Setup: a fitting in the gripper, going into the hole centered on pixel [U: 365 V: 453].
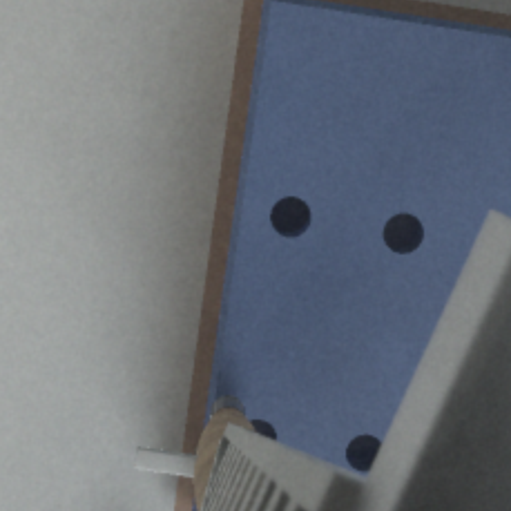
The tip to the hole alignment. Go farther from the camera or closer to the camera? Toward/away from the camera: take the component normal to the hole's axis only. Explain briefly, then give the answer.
Tip at (227, 412), hole at (365, 453)
Gap along the axis ≈ 2.6 mm
Pushed straight in, it lands at (228, 408)
Its miss has a component of 63.5 px closer to the camera
Scale that way ≈ 5.24 px/mm
Offset = 63.5 / 5.24 = 12.1 mm
So: farther

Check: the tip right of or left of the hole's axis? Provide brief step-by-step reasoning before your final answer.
Tip at (227, 412), hole at (365, 453)
Gap along the axis ≈ 2.6 mm
Pushed straight in, it lands at (228, 408)
Its miss has a component of 129.5 px left
Scale that way ≈ 5.45 px/mm
Offset = 129.5 / 5.45 = 23.8 mm
So: left

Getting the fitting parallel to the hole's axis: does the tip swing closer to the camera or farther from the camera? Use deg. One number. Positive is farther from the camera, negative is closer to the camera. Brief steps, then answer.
Tip at (227, 412)
10 mm back along its center line: (228, 423)
If it were straight, that would be at (227, 426)
The difference has a component of 3.0 px closer to the camera
At about 5.58 px/mm, that's 3.0 / 5.58 = 0.5 mm
Its back end leans asin(0.5 / 10) = 3° that way, so its tip points farther from the camera
So: -3
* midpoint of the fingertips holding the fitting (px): (216, 493)
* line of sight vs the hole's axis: 17 degrees
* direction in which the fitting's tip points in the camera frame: [-0.04, -0.19, 0.98]
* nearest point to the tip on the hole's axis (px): (366, 457)
